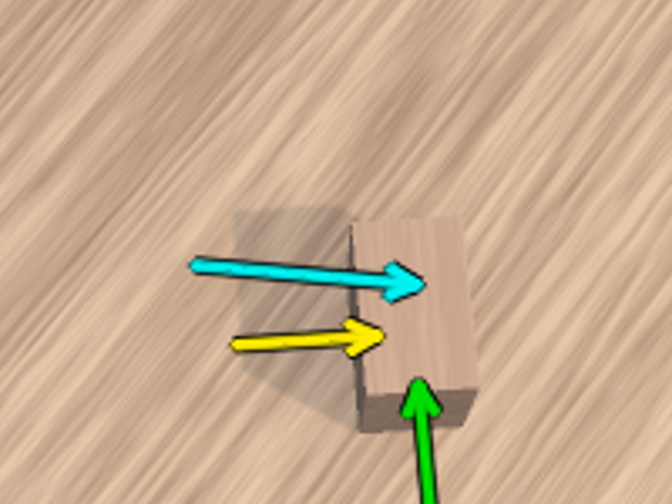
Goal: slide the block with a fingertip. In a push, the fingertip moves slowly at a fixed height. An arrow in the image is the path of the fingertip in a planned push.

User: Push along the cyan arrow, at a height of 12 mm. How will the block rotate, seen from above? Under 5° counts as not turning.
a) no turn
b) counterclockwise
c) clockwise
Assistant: c
